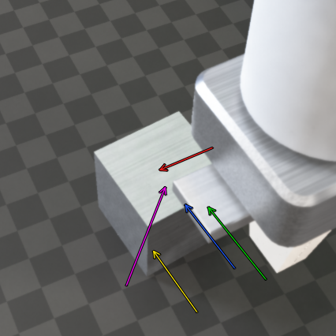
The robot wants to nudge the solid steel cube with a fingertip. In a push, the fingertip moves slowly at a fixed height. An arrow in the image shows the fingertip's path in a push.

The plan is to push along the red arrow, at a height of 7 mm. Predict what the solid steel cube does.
It slides, and turns counterclockwise by about 15° (seen from above).
